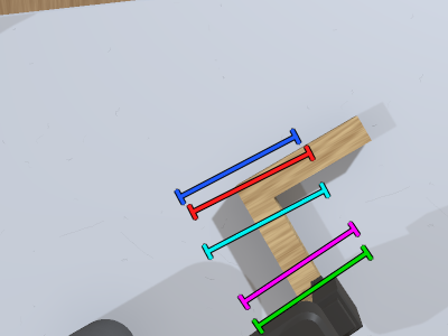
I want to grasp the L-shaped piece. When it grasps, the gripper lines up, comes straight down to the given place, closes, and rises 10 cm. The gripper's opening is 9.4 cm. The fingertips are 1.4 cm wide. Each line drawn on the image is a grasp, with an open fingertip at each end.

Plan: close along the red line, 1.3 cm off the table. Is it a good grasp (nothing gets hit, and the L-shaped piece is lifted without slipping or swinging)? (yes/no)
no
